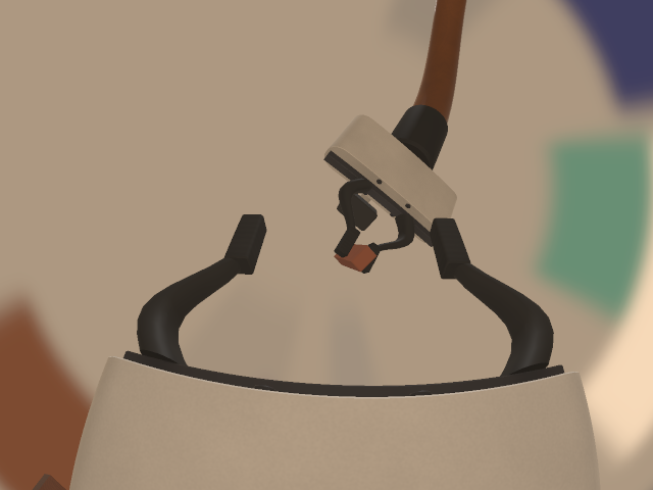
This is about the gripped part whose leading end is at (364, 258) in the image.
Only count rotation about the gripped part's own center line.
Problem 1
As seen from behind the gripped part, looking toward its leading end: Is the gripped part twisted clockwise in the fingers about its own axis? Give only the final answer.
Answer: no

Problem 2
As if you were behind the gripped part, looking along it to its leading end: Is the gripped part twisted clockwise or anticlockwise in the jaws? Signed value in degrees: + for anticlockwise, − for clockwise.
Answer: +10
